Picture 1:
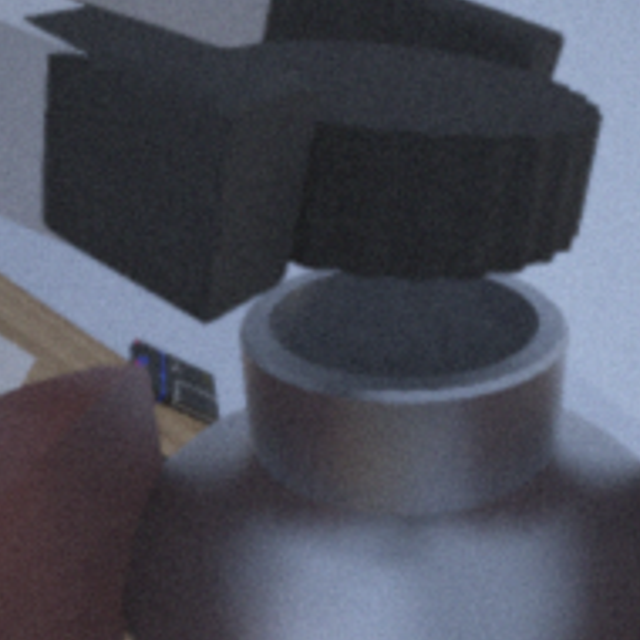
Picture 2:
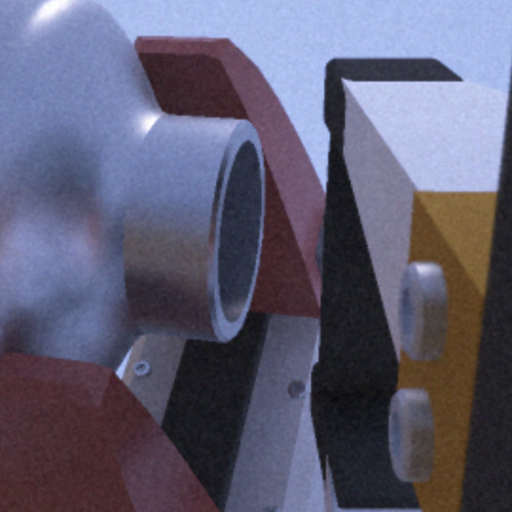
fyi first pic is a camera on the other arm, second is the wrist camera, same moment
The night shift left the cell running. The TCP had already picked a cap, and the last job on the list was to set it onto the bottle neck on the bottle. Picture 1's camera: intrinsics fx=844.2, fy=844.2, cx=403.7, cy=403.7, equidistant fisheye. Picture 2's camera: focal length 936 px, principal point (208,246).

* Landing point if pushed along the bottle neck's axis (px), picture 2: (239,250)
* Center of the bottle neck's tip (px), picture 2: (241,232)

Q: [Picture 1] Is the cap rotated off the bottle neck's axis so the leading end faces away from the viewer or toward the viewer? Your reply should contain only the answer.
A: Away
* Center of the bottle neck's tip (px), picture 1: (404,313)
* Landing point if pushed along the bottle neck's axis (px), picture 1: (379,319)

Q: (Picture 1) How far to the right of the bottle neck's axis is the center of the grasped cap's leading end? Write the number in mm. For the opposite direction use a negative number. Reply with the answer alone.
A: -3

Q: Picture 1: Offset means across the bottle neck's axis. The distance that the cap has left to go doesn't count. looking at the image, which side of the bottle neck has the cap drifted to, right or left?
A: left
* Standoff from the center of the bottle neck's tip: 15 mm
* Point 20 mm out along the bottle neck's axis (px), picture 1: (404,146)
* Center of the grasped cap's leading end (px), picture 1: (378,194)

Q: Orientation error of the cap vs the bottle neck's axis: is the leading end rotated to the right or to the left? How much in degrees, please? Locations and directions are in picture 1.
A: Left, 6°

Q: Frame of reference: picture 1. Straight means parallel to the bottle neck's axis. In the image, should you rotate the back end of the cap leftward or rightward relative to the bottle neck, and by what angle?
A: Leftward, 6°
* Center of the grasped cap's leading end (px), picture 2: (325,258)
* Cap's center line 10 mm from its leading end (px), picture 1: (387,105)
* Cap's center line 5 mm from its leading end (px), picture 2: (354,260)
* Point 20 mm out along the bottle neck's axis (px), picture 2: (356,243)
